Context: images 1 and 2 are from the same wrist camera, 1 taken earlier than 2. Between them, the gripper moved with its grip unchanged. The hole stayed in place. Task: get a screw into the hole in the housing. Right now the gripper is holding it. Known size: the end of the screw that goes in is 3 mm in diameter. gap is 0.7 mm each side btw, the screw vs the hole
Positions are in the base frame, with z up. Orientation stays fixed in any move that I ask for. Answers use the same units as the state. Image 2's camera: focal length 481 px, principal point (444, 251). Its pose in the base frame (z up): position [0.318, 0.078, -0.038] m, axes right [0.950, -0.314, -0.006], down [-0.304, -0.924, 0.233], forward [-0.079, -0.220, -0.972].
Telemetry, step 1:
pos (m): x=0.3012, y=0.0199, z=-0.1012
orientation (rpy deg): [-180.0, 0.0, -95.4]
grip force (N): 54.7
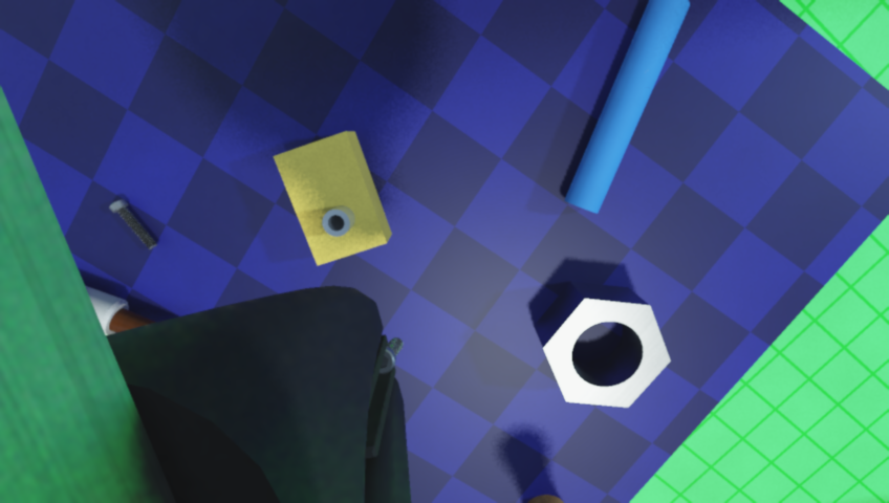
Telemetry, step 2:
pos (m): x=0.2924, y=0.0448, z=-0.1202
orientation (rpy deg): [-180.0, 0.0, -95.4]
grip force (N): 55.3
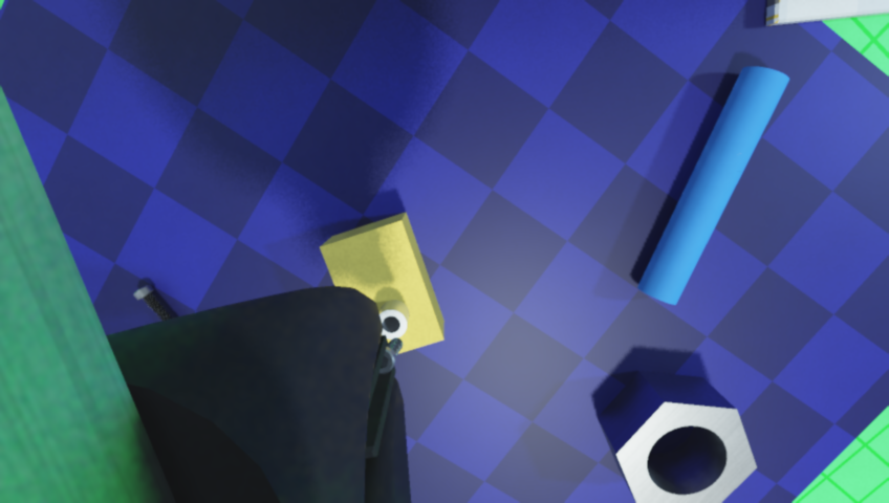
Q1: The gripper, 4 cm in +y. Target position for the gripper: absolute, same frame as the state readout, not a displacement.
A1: x=0.2924, y=0.0848, z=-0.1202

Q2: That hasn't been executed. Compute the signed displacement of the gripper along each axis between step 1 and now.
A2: x=-0.0088, y=0.0249, z=-0.0190

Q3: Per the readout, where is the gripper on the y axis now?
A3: 0.0448
